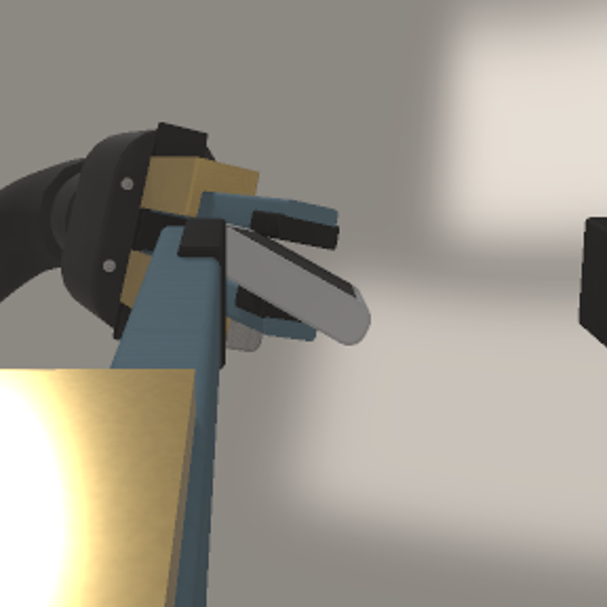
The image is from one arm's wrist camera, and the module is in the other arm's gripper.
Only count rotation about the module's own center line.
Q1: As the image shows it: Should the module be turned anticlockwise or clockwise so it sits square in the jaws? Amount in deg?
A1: 18° anticlockwise

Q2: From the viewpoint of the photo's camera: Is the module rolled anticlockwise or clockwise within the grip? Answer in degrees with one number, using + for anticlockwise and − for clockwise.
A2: -18
